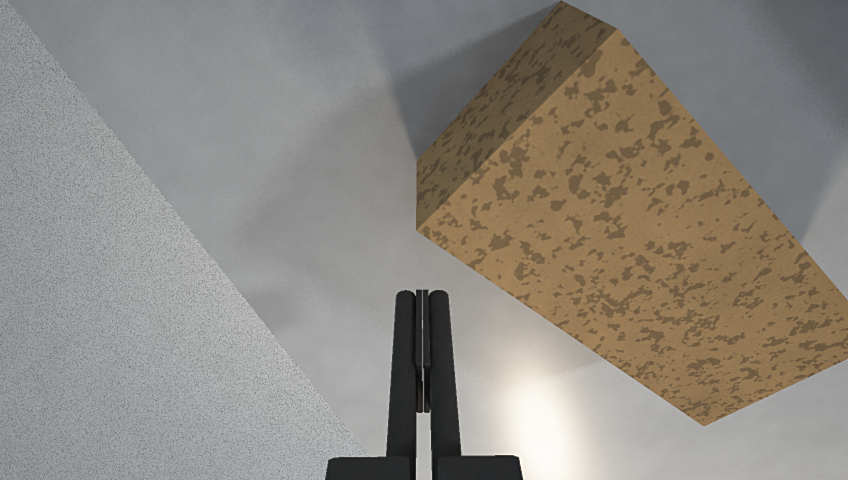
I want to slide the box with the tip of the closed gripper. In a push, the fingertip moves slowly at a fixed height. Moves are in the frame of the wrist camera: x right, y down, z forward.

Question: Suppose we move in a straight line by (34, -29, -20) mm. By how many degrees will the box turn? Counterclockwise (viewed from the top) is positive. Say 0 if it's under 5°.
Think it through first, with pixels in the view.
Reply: The push goes from (422, 313) to (539, 226).
In the view, it goes mostly right.
The center of mass is at (644, 249). Projected to the push's height, it's at (664, 277).
The push's line passes above the center of mass.
Pushing right, above the center of mass, turns it clockwise.
Answer: -19

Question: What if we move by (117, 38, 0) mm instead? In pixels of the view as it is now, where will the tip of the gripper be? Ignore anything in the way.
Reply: (771, 425)

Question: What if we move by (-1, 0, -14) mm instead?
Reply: (417, 321)

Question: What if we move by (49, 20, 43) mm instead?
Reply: (534, 342)
